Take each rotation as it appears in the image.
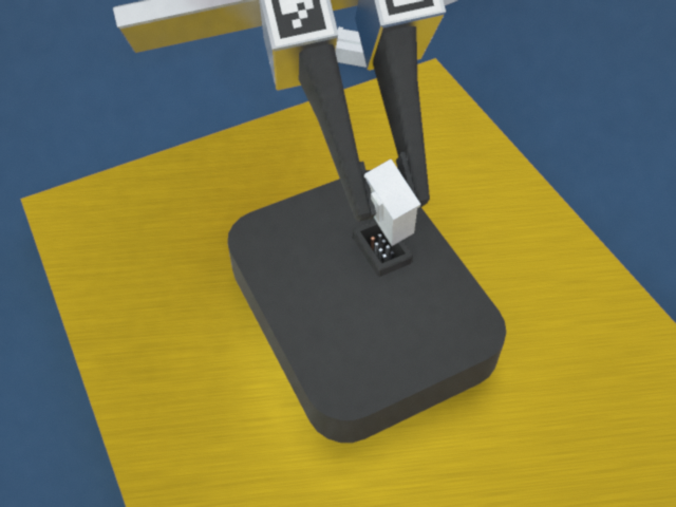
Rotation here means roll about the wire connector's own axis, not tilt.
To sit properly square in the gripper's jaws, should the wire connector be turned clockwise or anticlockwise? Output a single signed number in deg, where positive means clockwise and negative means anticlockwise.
16.4
